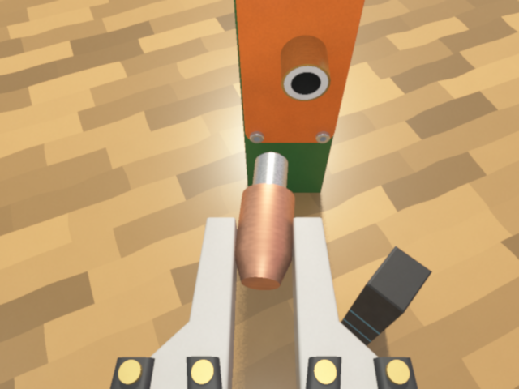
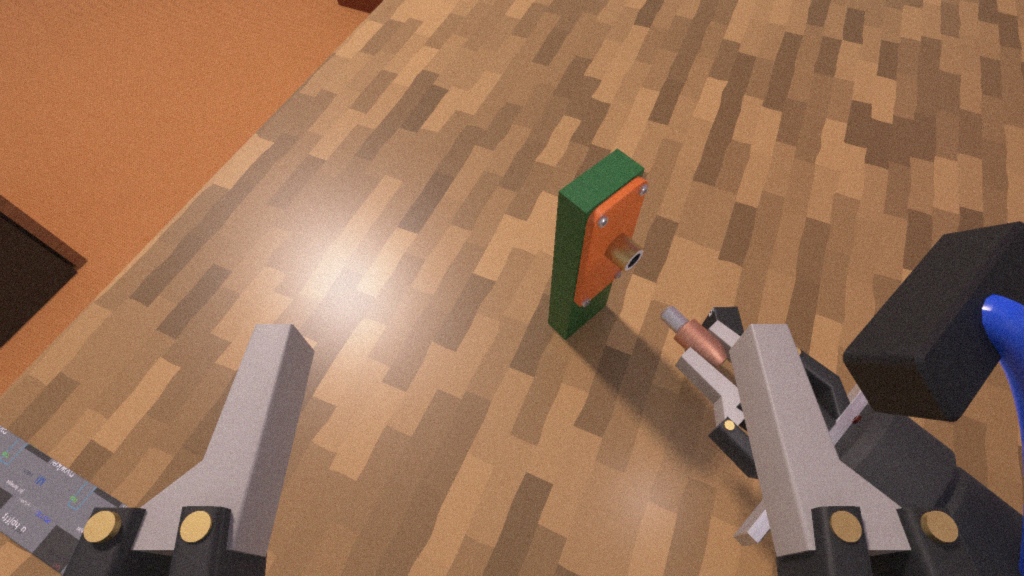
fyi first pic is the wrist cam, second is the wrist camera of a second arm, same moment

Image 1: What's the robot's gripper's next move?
Tilt the gripped plug's back end 5° to the right, pivoting on its leading end. Shift the gripped plug 12.1 mm to the right and 1.4 mm away from the viewer. Then slide it straight in.

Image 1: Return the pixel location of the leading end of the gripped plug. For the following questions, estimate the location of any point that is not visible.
(271, 159)

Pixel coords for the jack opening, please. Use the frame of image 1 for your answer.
(305, 83)

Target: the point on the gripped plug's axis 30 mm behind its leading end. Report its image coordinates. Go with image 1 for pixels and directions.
(263, 249)

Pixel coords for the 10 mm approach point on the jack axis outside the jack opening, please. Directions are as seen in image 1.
(307, 104)

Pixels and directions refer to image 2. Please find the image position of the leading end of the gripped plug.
(665, 310)

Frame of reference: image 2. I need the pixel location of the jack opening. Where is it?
(634, 260)

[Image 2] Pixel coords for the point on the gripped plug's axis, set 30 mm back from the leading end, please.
(706, 350)

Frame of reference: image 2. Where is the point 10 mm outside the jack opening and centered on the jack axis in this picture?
(647, 271)

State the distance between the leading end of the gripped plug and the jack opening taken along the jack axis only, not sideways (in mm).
33.2 mm

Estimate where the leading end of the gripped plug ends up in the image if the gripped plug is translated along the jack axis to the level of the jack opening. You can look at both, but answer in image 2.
(619, 272)

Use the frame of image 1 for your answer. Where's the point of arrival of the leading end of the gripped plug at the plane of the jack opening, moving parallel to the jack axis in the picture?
(271, 82)
